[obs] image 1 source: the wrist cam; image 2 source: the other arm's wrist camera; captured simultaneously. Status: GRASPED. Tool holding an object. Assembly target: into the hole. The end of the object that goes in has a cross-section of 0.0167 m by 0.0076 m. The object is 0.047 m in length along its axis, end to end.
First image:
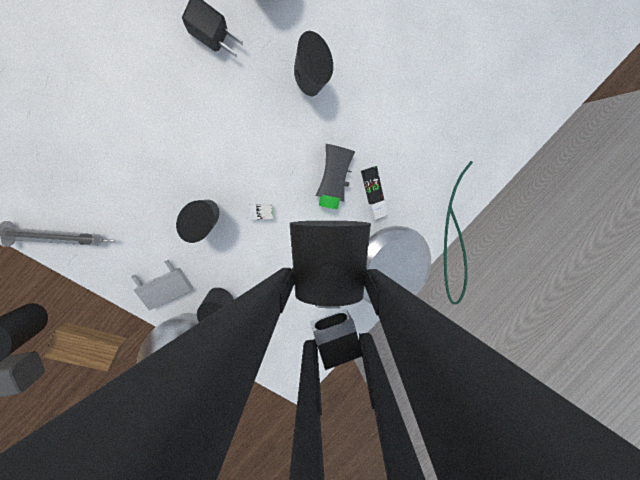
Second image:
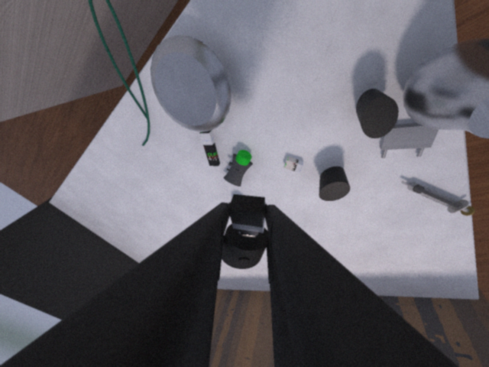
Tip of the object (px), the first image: [329, 305]
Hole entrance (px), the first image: [331, 321]
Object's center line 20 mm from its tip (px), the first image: [329, 271]
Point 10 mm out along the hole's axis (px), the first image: [326, 306]
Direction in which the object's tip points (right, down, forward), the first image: [0.00, 0.99, 0.17]
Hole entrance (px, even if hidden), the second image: [249, 222]
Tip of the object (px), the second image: [249, 231]
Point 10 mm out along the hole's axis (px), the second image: [250, 229]
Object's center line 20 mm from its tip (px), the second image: [245, 241]
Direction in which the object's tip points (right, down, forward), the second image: [0.16, -0.66, -0.73]
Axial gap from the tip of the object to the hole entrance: 10.6 mm
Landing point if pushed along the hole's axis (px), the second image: [247, 223]
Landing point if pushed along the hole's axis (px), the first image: [333, 321]
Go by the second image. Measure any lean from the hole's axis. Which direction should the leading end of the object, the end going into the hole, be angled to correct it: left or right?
left
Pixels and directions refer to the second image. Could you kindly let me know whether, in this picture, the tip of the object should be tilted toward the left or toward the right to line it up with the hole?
The tip should be tilted toward the left.
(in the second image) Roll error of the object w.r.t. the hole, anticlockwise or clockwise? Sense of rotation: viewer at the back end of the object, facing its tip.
Clockwise
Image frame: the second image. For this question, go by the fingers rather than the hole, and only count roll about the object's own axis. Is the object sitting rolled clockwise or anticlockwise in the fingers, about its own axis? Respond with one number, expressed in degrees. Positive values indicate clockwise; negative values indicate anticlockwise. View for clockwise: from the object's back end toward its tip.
0
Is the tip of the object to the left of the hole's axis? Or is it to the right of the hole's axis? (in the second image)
Left
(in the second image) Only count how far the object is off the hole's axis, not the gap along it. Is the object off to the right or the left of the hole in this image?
The left
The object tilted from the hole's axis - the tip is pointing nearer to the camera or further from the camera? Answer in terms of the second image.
Nearer
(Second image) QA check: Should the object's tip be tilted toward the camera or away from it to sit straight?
The tip should be tilted 6° away from the camera.
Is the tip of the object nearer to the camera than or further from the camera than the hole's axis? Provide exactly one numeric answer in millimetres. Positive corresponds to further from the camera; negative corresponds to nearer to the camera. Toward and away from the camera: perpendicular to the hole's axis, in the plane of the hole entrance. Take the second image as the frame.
-0.8
